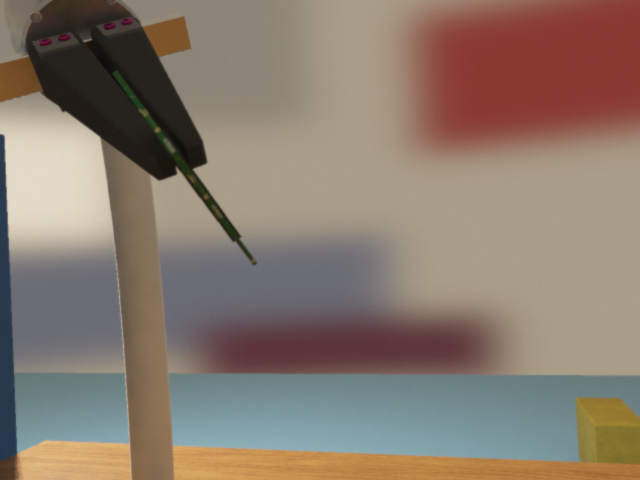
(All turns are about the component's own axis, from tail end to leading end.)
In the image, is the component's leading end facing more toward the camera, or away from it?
Toward

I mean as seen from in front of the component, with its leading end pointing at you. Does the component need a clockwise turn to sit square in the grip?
Yes
